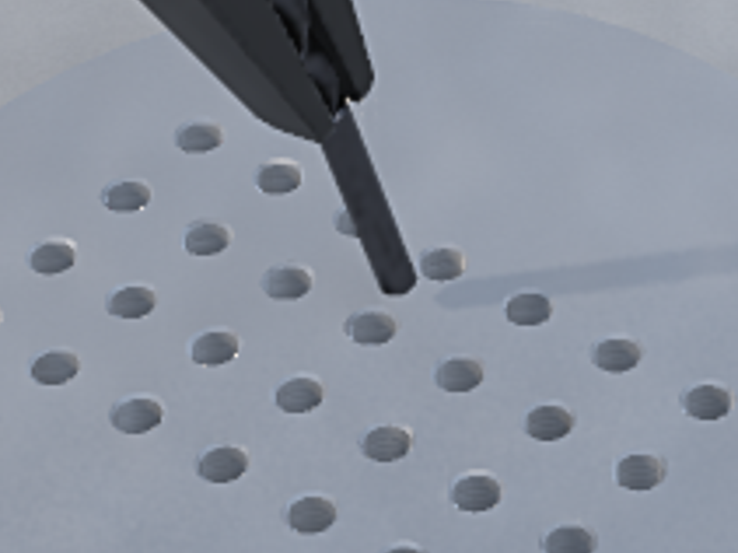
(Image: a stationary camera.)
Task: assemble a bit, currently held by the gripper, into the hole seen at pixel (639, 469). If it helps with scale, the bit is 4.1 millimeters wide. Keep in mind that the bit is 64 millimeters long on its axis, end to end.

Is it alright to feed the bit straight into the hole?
Not yet. Swing the bit's top 9° right and 8° farther from the camera, pivoting on its bottom. Move the bit 22.3 mm right and 25.5 mm closer to the camera. Then push it straight in.
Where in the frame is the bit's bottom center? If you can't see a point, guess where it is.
(398,282)
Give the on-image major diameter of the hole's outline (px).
48 px
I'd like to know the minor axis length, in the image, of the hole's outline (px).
36 px
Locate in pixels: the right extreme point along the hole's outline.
(663,466)
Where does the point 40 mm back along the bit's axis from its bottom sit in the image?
(294,26)
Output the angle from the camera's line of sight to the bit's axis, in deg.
39°
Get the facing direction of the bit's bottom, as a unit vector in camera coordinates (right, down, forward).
[0.14, 0.55, 0.82]
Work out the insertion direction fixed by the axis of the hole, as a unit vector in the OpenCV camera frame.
[0.00, 0.67, 0.74]
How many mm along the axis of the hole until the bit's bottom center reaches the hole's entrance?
3.3 mm
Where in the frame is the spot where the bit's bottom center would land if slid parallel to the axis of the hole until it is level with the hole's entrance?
(401,305)
